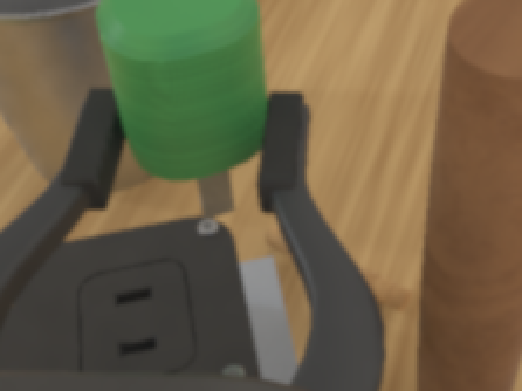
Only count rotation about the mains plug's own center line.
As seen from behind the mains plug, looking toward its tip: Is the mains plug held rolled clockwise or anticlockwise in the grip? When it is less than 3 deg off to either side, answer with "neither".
Anticlockwise
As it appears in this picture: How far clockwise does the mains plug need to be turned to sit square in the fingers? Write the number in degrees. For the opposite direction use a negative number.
26
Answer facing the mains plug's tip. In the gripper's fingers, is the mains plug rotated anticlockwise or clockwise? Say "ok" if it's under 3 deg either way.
Clockwise
